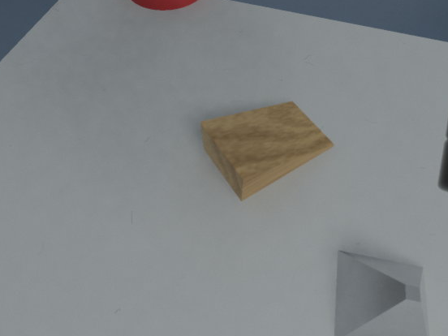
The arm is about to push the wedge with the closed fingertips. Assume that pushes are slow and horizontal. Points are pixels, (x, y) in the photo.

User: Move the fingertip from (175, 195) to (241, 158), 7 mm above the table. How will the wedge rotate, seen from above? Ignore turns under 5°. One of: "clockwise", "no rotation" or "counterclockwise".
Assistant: no rotation
